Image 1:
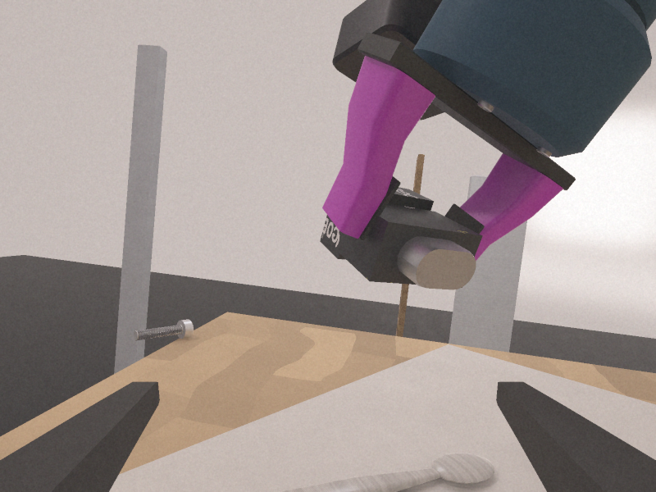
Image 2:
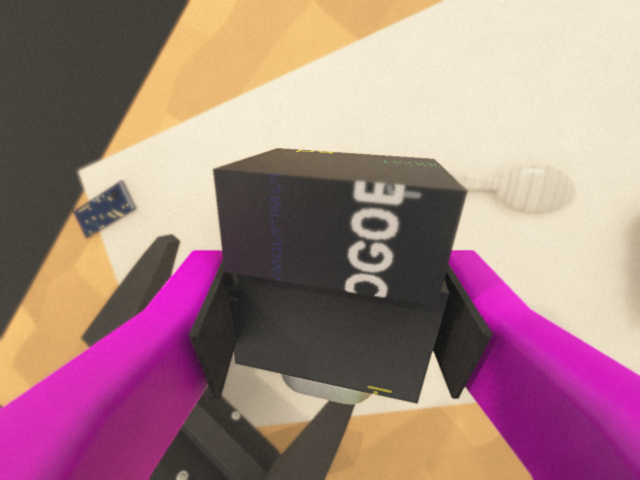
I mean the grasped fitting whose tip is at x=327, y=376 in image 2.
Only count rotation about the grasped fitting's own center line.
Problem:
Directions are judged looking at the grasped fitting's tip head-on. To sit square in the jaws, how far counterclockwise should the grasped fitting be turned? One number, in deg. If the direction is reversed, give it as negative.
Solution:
-13
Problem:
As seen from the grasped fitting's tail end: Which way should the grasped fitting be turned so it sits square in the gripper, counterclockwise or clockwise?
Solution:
Counterclockwise
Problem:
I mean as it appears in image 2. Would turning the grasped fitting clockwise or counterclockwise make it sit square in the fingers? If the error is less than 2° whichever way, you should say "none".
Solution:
Counterclockwise
